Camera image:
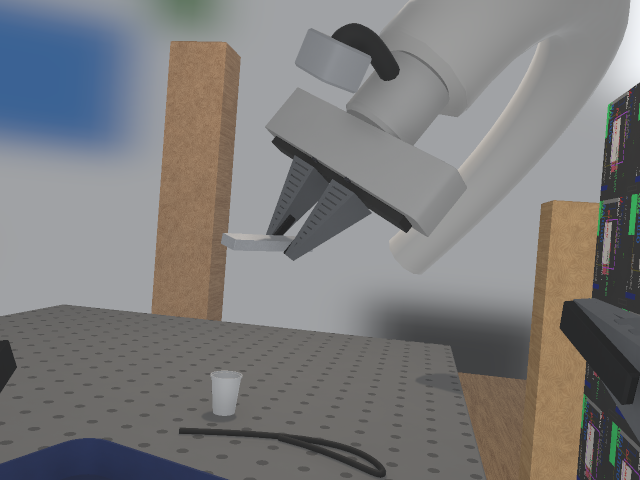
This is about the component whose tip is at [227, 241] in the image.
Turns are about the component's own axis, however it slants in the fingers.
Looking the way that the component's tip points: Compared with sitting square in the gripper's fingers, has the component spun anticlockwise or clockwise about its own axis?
clockwise
